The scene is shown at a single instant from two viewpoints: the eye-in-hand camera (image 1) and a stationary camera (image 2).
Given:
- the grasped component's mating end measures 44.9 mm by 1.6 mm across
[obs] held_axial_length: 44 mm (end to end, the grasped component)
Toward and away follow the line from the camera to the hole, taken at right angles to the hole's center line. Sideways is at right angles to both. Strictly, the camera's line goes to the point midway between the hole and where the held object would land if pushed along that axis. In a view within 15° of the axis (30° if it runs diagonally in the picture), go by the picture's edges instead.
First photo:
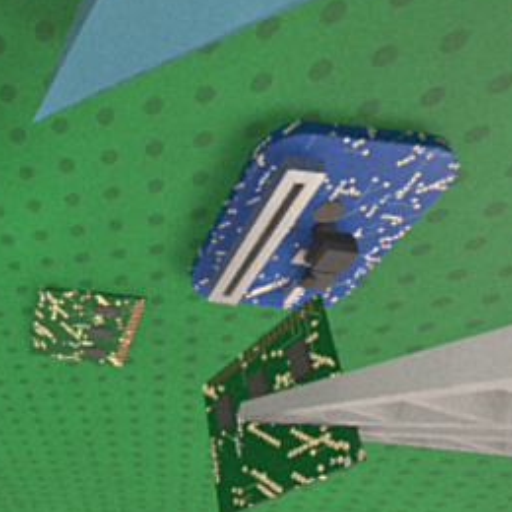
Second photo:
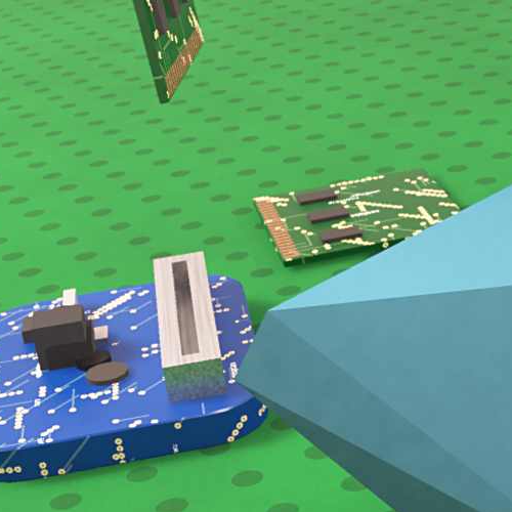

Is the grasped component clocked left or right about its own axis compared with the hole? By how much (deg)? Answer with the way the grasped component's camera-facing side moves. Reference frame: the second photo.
10° left

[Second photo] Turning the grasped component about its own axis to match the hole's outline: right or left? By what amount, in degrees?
10° right

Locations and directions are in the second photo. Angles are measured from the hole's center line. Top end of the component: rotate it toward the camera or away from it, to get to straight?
Toward

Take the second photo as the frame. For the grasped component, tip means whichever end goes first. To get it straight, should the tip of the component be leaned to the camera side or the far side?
Lean it 3° to the far side.

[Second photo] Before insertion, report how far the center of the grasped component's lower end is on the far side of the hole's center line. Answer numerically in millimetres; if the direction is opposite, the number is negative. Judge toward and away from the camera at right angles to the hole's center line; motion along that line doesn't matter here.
-4
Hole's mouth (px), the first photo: (258, 246)
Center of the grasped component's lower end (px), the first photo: (253, 345)
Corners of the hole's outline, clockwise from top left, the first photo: (294, 182), (306, 183), (230, 296), (221, 295)
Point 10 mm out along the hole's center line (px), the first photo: (261, 268)
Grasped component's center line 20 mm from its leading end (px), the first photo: (265, 408)
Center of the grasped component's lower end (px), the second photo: (183, 71)
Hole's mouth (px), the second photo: (184, 304)
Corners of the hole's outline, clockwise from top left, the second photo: (171, 262), (186, 260), (199, 352), (181, 355)
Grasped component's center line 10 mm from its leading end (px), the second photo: (169, 16)
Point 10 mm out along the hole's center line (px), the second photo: (175, 255)
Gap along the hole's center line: 45 mm
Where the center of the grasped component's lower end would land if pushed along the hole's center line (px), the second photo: (223, 305)
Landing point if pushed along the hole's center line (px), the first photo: (240, 234)

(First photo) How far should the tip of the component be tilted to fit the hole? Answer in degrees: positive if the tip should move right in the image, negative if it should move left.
+3°

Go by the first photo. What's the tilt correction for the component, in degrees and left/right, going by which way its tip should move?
3° right
